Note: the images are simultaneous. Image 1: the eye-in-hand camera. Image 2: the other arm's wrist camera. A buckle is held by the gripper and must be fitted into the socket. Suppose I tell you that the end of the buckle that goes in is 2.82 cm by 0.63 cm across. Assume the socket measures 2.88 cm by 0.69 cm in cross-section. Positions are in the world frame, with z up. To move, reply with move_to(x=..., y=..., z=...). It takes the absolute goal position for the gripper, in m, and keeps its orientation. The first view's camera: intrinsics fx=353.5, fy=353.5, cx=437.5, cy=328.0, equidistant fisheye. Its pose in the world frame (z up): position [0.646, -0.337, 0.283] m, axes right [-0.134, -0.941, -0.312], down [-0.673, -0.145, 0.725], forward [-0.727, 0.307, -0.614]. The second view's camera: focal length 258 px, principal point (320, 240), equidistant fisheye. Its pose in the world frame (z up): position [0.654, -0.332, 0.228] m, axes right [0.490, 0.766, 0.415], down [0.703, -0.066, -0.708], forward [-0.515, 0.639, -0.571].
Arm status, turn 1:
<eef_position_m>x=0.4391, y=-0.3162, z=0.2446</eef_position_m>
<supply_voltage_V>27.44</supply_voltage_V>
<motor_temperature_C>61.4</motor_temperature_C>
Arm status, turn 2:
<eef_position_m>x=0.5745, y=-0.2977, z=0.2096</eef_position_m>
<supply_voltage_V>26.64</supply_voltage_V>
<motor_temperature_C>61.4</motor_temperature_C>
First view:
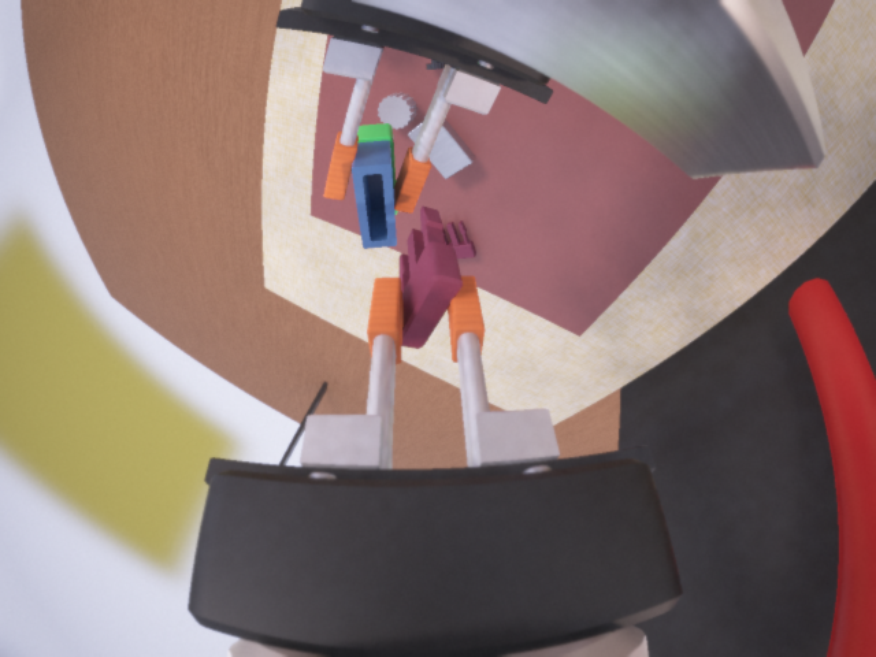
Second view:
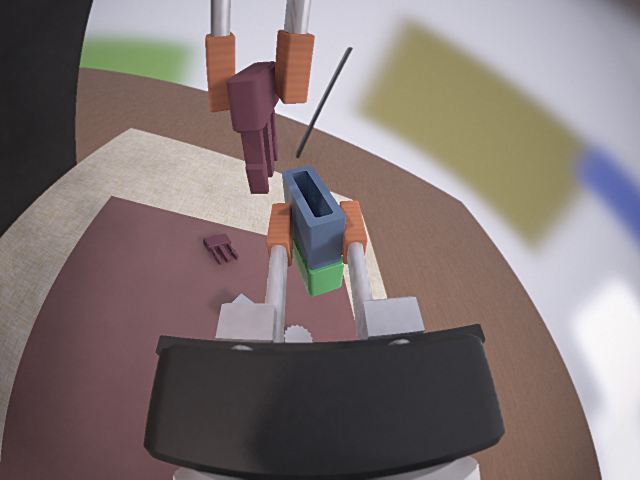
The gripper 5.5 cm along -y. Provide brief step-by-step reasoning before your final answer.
Now at x=0.5745, y=-0.2977, z=0.2096
Move by x=0.0000, y=-0.0550, z=0.0000
x: 0.5745 + 0.0000 = 0.5745
y: -0.2977 - 0.0550 = -0.3527
z: 0.2096 + 0.0000 = 0.2096
Answer: move_to(x=0.5745, y=-0.3527, z=0.2096)
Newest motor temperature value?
61.4 C
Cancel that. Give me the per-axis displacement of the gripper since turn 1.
x=0.1354, y=0.0185, z=-0.0350
